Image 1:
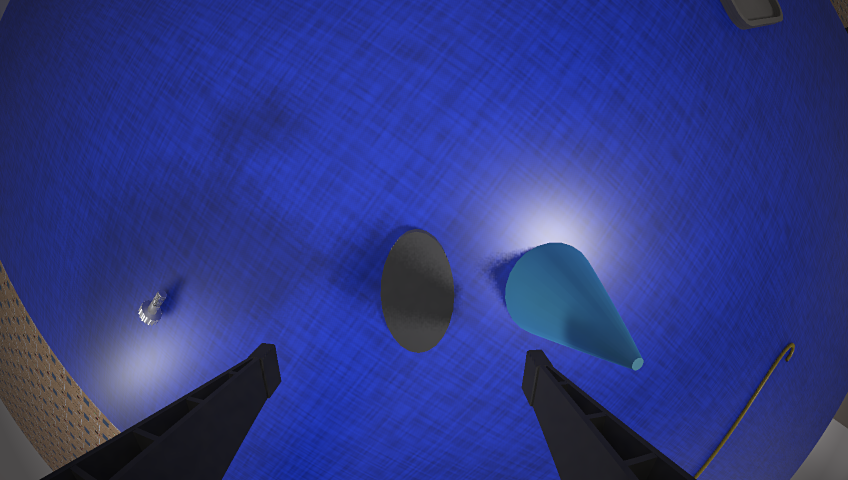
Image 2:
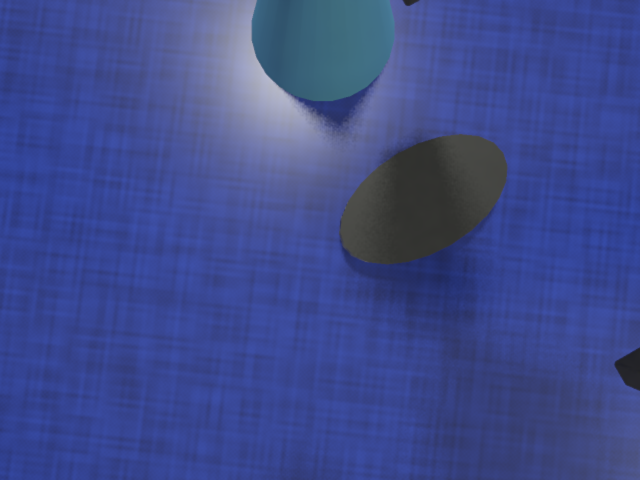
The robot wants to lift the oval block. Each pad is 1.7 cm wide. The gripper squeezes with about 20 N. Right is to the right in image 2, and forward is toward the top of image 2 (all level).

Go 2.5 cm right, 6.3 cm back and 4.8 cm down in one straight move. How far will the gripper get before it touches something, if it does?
All the way
